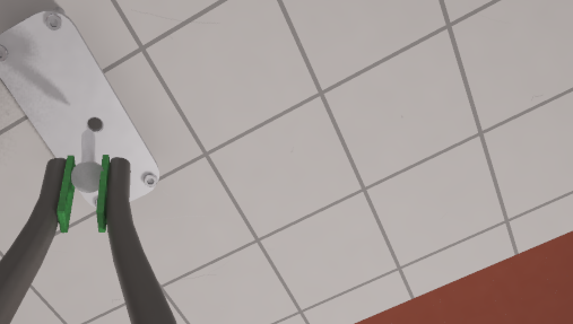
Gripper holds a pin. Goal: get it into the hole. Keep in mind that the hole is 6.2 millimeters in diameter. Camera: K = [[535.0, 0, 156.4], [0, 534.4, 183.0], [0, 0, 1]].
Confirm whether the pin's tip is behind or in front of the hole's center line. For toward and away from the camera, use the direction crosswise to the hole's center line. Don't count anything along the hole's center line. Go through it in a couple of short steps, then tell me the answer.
Tip at [88, 128], hole at [94, 125]
Gap along the axis ≈ 9.6 mm
Pushed straight in, it lands at [90, 118]
Its miss has a component of 5.4 px toward the viewer
Scale that way ≈ 2.32 px/mm
Offset = 5.4 / 2.32 = 2.3 mm
So: In front

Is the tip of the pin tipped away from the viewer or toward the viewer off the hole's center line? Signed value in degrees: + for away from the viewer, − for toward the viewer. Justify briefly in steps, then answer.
If it were straight, the pin would be seen about 24° from end-on
It's seen about 22° from end-on
Its back end leans 24 - 22 = 2° toward the viewer, so its tip points away from the viewer
So: 2

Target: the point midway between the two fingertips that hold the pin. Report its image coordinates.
[89, 164]

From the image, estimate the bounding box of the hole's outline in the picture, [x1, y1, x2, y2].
[87, 118, 102, 132]

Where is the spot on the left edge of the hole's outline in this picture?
[87, 123]

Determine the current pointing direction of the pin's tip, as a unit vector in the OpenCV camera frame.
[-0.11, -0.47, 0.87]

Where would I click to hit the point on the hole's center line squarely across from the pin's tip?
[93, 135]
